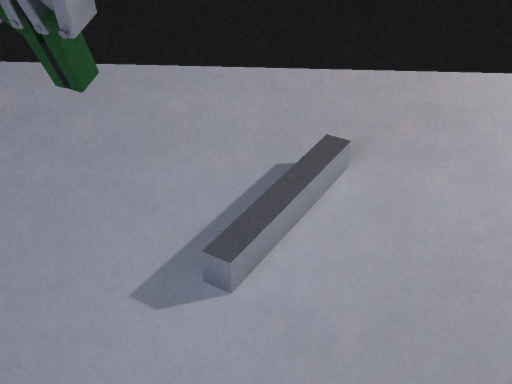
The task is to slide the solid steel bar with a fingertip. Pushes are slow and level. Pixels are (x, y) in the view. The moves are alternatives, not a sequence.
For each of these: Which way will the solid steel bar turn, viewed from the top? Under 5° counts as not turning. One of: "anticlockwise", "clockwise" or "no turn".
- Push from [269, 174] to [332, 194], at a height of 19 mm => clockwise
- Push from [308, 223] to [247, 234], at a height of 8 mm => clockwise
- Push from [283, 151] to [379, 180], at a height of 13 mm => clockwise
